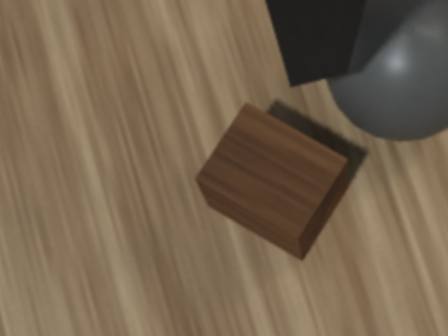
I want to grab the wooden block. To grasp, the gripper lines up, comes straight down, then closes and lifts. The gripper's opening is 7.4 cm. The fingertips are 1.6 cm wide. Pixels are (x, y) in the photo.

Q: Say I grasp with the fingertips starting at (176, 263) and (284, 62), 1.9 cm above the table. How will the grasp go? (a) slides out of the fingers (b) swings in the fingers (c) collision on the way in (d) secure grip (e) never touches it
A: d
